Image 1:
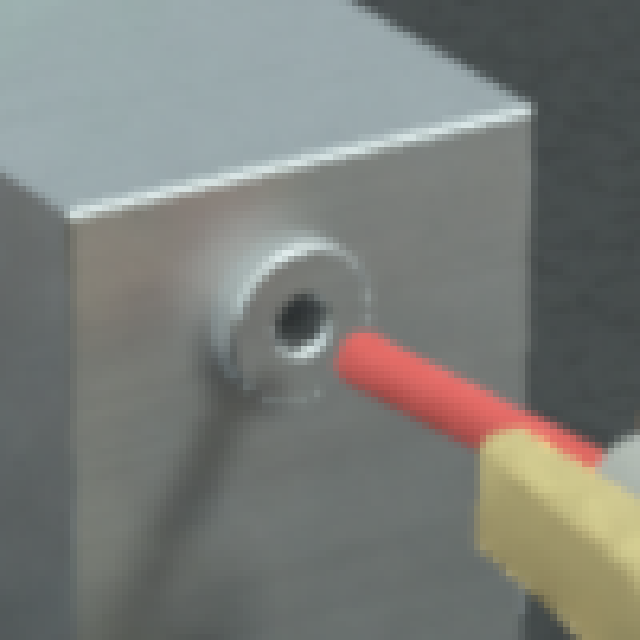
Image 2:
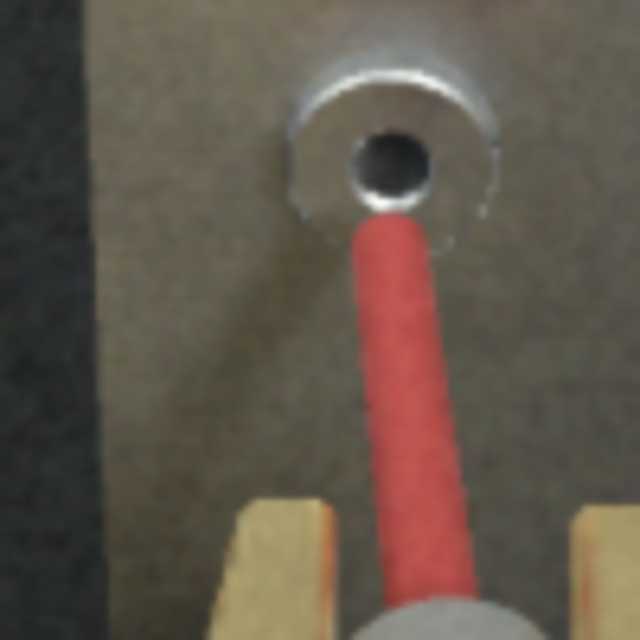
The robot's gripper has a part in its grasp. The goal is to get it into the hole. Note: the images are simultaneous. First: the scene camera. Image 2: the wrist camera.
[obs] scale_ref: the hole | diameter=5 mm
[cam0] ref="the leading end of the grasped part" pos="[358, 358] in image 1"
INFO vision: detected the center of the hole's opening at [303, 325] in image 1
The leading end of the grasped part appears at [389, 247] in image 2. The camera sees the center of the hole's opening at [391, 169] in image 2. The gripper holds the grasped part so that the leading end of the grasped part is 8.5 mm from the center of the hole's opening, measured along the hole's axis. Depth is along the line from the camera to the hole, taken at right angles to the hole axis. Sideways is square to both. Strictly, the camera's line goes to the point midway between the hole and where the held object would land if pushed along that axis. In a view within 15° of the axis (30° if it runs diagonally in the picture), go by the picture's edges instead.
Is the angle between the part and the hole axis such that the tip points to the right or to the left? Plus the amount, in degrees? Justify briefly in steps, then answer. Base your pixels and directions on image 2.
Tip at [389, 247]
30 mm back along its center line: [433, 615]
If it were straight, that would be at [378, 618]
The difference has a component of 55.3 px to the right
At about 20.17 px/mm, that's 55.3 / 20.17 = 2.7 mm
Its tail end leans asin(2.7 / 30) = 5° that way, so its tip points to the left
Answer: left, 5°

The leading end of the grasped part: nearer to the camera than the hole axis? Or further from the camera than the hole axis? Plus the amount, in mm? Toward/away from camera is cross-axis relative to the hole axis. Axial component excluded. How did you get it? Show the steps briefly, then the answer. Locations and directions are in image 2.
Image 2: tip at [389, 247], hole at [391, 169]
Image 1: tip at [358, 358], hole at [303, 325]
Let g be the gap along the axis, d the offset away from image 2's camera, and s the offset to the right in image 2
s ≈ 0.0 mm
In image 2 it looks 4.5 mm out along the axis: 0.55 g + 0.84 d = 4.5
In image 1 it looks -0.1 mm across the axis (down is positive): 0.8 d - 0.6 s = -0.1
Solving: g = 8.4 mm, d = -0.1 mm
Answer: nearer, 0.1 mm

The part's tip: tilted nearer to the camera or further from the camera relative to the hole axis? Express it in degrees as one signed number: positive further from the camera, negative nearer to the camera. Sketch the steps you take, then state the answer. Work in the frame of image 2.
If it were straight, the part would be seen about 35° from end-on
It's seen about 35° from end-on
Its tail end leans 35 - 35 = 0°
Answer: 0
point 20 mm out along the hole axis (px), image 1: [436, 409]
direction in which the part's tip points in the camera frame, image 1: [-0.70, -0.38, 0.61]
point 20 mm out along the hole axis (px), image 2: [385, 372]
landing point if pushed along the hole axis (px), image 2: [391, 167]
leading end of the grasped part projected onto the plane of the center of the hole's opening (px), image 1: [303, 323]

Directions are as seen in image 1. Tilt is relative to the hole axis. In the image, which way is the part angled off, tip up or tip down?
Tip down
